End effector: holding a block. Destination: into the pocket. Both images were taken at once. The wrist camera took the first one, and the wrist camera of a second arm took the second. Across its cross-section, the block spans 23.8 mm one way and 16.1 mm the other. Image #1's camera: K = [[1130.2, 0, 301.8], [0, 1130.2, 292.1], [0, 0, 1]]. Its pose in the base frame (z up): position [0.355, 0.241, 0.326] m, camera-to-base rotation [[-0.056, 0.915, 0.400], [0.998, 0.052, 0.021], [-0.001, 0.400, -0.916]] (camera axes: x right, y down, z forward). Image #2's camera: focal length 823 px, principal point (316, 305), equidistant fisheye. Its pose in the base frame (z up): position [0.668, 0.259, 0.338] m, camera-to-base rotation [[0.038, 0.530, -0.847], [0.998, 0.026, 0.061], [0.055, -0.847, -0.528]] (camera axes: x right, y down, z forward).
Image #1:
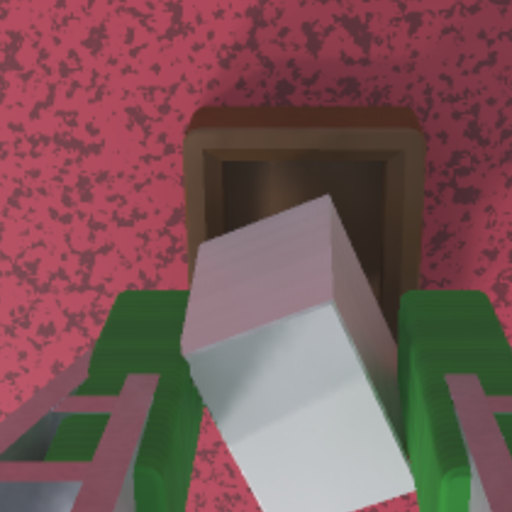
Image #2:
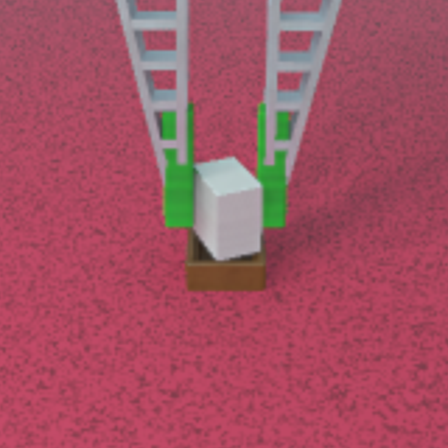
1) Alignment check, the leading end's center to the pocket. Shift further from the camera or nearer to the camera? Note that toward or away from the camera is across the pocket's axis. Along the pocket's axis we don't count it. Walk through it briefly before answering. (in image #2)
Image #2: leading end at (225, 240), pocket at (225, 240)
Image #1: leading end at (304, 302), pocket at (304, 274)
Let g be the gap along the axis, d the offset away from image #2's camera, and s the offset to the right in image #2
s ≈ 0.0 mm
In image #2 it looks 0.1 mm out along the axis: 0.89 g + 0.46 d = 0.1
In image #1 it looks 3.4 mm out along the axis: 0.39 g - 0.92 d = 3.4
Solving: g = 1.7 mm, d = -3.0 mm
So: further
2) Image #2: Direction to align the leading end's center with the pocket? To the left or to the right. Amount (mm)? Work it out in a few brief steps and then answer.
Leading end at (225, 240), pocket at (225, 240)
Gap along the axis ≈ 1.7 mm
Pushed straight in, it lands at (225, 244)
Its miss has a component of 0.1 px to the left
Scale that way ≈ 2.8 px/mm
Offset = 0.1 / 2.8 = 0.0 mm
So: 0.0 mm
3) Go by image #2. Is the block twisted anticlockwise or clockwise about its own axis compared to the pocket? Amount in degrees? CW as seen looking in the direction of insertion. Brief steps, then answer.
Across its leading end, its midline runs from (204, 244) to (246, 235)
Matched to the pocket, that would run from (203, 240) to (248, 240)
So it's rolled about 23° anticlockwise
So: 23° anticlockwise
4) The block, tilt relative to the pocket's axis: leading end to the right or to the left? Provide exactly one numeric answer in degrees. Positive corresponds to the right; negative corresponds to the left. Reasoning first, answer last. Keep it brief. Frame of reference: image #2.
Leading end at (225, 240)
20 mm back along its center line: (225, 190)
If it were straight, that would be at (226, 188)
The difference has a component of 0.1 px to the left
At about 2.92 px/mm, that's 0.1 / 2.92 = 0.0 mm
Its tail end leans asin(0.0 / 20) = 0° that way
So: 0
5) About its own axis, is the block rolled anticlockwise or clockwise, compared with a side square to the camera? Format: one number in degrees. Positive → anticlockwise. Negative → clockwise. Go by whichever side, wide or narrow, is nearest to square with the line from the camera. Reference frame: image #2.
23
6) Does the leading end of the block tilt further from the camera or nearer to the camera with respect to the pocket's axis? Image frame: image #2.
further
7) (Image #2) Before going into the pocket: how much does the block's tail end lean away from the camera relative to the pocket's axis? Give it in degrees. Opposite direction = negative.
-4
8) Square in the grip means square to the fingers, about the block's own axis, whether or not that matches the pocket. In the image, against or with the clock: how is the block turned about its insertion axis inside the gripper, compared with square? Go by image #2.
against the clock
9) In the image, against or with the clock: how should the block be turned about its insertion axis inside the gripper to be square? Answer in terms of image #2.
with the clock
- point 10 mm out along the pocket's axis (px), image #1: (304, 309)
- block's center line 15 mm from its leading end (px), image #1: (303, 368)
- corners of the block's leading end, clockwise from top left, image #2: (192, 228), (233, 220), (260, 251), (217, 261)
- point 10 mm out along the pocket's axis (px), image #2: (226, 215)
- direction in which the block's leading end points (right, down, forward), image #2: [-0.06, 0.81, 0.59]
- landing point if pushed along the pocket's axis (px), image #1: (304, 297)
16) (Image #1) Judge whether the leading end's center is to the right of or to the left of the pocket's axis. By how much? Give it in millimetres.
0.0 mm
